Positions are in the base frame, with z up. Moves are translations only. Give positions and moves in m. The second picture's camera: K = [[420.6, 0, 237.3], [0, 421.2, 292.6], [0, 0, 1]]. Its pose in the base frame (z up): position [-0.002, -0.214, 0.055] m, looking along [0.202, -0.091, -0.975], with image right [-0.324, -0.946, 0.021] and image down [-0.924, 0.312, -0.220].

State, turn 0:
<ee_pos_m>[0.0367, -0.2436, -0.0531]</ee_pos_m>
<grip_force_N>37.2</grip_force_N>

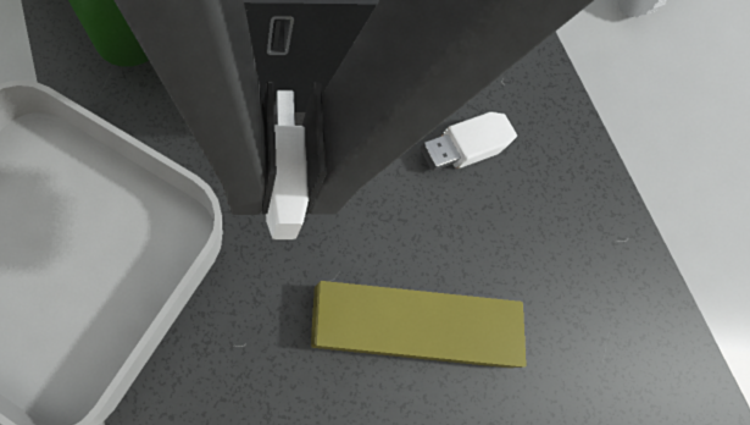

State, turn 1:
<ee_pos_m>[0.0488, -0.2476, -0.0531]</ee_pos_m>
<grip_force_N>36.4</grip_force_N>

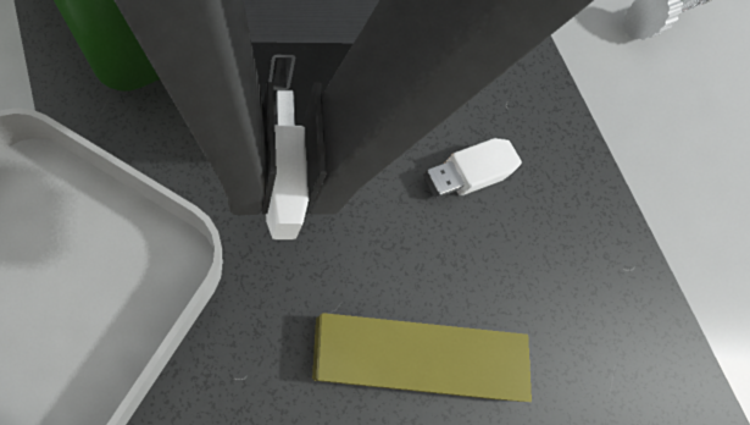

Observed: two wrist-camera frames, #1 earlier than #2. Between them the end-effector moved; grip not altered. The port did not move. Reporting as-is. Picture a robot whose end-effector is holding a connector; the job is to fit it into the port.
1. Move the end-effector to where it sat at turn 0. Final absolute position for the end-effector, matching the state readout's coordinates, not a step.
[0.0367, -0.2436, -0.0531]
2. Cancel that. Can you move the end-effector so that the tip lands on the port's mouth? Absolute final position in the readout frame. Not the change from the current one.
[0.0588, -0.2509, -0.0532]
